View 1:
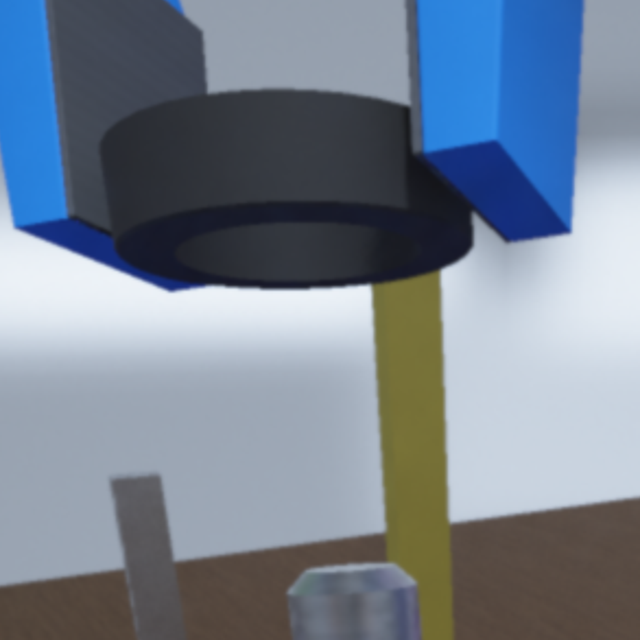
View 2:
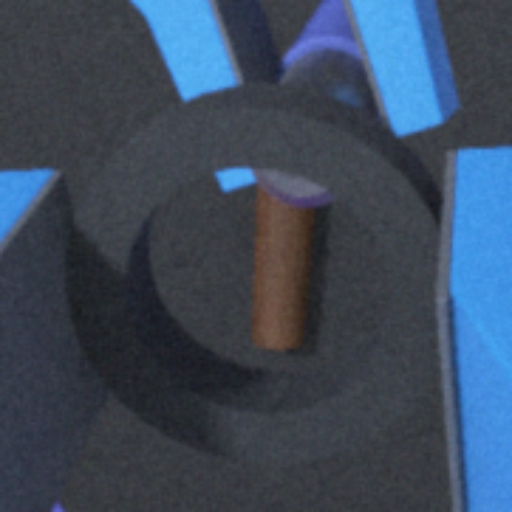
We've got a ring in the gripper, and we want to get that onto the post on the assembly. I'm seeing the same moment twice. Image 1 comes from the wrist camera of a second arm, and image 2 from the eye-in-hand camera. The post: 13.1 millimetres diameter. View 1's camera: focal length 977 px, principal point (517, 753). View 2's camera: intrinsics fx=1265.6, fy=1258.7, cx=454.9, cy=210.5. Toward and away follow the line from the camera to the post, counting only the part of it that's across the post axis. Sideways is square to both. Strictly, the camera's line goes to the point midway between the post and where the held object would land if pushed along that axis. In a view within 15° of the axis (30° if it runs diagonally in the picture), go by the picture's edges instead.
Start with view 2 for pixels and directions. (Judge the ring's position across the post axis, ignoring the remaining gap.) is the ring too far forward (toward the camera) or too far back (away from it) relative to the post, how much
too far forward, 0.8 mm

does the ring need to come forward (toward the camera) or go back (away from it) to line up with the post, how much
back, 0.8 mm

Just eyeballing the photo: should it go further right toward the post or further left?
It should go further left.

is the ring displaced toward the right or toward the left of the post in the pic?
toward the right

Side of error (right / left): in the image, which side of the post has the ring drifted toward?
Right
